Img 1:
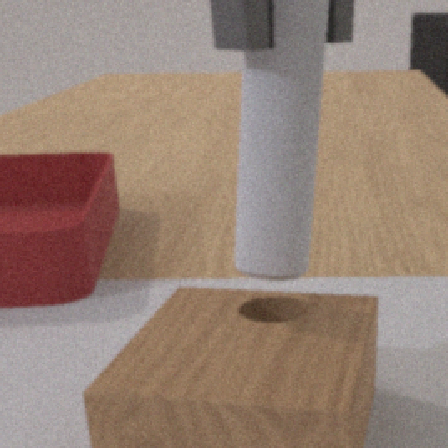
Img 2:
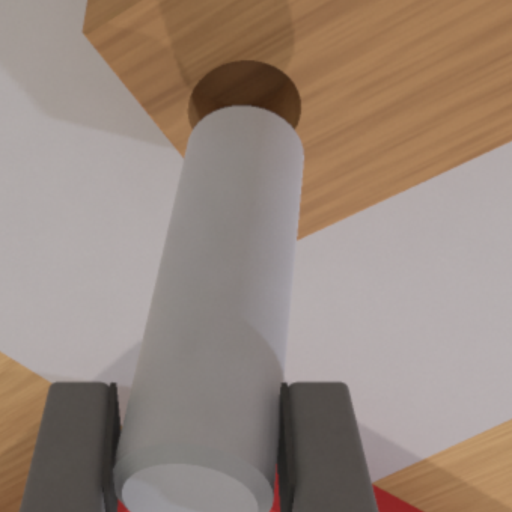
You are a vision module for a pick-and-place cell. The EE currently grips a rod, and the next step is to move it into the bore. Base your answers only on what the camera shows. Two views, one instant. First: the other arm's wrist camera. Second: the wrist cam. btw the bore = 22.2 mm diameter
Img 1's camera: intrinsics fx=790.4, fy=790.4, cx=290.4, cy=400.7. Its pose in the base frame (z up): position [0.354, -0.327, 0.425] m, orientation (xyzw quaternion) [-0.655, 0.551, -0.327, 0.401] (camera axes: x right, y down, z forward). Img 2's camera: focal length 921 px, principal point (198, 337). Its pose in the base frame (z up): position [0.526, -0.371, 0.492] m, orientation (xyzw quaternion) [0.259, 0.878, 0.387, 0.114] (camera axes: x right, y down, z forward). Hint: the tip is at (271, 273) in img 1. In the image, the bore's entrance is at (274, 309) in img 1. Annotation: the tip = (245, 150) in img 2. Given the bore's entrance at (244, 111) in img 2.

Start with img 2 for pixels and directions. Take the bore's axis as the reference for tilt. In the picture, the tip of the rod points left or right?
right
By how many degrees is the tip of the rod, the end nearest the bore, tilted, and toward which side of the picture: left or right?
8° to the right
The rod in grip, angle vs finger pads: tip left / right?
Right
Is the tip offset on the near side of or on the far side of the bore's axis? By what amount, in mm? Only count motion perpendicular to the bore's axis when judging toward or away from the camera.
Far side, 1.2 mm
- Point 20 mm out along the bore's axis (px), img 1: (273, 244)
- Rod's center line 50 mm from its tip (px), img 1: (281, 93)
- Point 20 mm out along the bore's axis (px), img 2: (248, 174)
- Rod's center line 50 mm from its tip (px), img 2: (214, 349)
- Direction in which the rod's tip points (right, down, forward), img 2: [0.13, -0.74, 0.66]
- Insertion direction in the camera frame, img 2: [0.00, -0.74, 0.67]
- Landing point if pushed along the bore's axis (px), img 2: (243, 116)
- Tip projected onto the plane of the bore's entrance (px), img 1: (272, 308)
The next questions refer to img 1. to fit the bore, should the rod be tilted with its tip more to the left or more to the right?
right
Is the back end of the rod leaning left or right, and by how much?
Right, 5°
